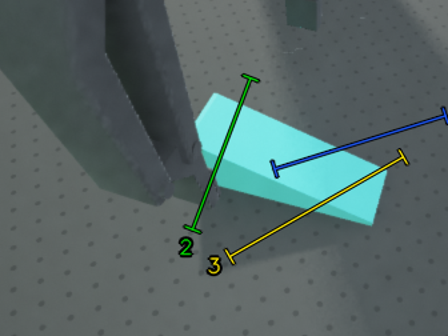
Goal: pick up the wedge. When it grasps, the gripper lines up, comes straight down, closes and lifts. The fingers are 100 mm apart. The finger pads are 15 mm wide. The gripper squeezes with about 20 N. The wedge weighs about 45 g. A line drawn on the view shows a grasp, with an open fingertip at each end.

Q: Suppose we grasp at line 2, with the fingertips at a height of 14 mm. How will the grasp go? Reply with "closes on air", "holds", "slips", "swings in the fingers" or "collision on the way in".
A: holds
